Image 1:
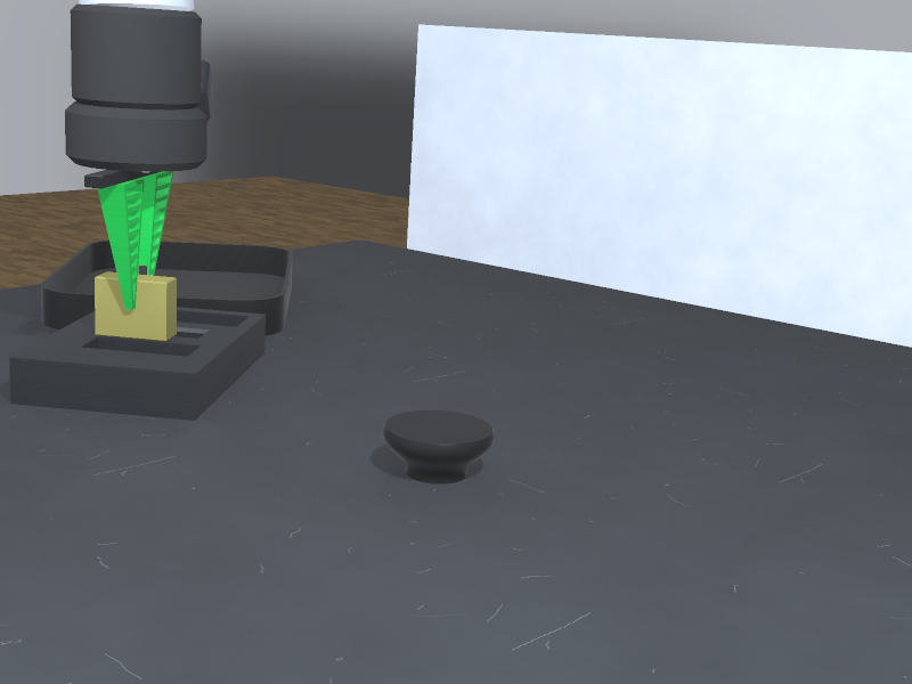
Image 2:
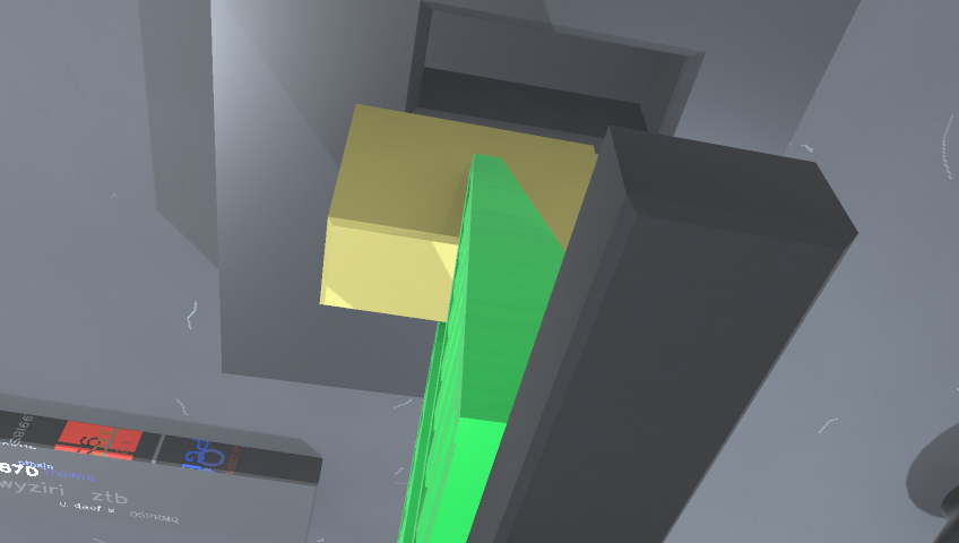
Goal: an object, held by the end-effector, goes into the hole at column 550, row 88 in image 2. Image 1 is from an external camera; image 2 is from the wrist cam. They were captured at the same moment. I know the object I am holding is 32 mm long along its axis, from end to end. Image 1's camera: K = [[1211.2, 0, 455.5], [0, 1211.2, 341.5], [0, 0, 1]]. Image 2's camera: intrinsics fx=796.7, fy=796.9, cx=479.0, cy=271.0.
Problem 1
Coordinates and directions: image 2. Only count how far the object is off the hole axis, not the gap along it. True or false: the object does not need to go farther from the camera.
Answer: True

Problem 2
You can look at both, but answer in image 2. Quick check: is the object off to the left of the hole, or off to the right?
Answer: It's off to the left.
